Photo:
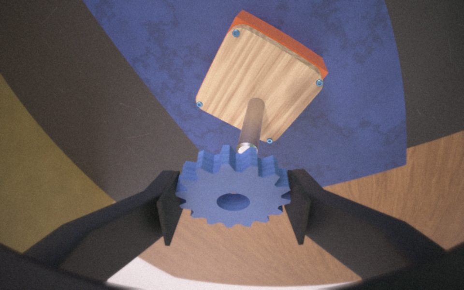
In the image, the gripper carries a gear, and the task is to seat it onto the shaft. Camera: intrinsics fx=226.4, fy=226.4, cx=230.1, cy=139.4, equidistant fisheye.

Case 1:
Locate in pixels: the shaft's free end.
[246, 152]
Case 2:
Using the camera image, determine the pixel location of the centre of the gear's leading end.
[233, 184]
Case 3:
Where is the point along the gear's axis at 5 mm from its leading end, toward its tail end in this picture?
[233, 193]
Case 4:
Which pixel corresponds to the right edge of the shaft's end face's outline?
[255, 153]
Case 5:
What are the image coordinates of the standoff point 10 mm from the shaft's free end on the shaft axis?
[244, 163]
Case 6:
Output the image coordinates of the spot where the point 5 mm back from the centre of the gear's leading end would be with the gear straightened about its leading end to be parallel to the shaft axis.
[231, 193]
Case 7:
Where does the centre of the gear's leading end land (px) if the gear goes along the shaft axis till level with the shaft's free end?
[246, 130]
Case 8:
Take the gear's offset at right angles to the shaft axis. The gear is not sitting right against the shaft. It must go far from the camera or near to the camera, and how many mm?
Far from the camera, by 17.1 mm.
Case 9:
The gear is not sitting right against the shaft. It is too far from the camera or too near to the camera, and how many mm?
Too near to the camera, by 17.1 mm.
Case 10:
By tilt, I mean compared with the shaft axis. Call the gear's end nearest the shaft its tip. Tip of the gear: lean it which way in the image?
Right
